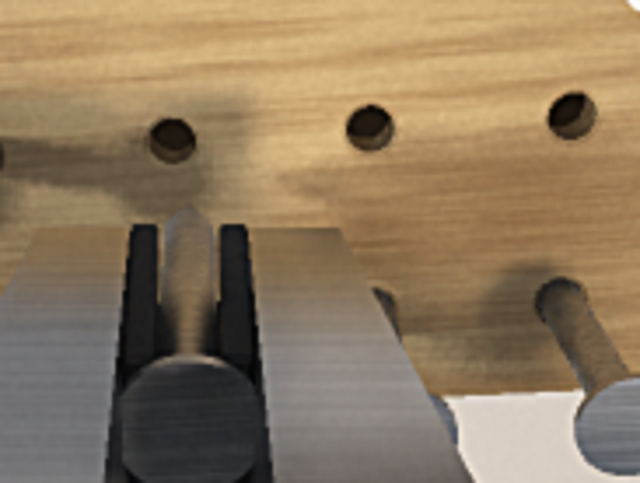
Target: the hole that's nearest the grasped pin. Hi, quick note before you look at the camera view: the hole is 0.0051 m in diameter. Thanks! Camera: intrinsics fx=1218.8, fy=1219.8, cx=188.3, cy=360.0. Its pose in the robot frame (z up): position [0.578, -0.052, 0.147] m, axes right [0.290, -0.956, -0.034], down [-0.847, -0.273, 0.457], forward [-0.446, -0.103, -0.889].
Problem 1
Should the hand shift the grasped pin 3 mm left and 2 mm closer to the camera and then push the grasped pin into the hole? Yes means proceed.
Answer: No. Swing the grasped pin's rear end 2 degrees left, pivoting on its tip. Then make that move, and guide it straight in.
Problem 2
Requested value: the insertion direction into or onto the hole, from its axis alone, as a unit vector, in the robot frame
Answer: [0.00, 0.00, -1.00]
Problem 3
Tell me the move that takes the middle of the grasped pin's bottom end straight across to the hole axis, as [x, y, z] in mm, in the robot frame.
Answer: [2.0, 2.9, 0.0]
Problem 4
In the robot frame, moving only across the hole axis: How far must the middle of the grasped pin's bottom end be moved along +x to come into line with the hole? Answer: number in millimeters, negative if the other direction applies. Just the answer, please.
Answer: 2
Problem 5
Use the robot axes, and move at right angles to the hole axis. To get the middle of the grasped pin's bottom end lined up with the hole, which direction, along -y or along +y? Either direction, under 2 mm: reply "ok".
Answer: +y
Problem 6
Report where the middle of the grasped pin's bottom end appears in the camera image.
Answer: (188, 207)
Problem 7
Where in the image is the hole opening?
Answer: (172, 142)
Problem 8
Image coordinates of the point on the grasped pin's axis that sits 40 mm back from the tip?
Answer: (188, 409)
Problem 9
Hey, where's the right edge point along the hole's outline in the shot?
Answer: (195, 146)
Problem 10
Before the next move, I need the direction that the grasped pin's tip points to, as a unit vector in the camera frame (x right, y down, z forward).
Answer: [0.00, -0.46, 0.89]
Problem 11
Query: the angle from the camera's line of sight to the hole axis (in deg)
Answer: 17 degrees
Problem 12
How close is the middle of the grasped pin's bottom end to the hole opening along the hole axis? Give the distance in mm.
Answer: 12 mm
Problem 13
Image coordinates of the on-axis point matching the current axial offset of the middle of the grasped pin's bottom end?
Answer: (166, 180)
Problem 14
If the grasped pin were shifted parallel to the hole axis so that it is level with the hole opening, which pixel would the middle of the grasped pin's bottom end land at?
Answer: (192, 167)
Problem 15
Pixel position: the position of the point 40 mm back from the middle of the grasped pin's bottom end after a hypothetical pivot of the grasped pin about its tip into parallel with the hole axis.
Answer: (169, 405)
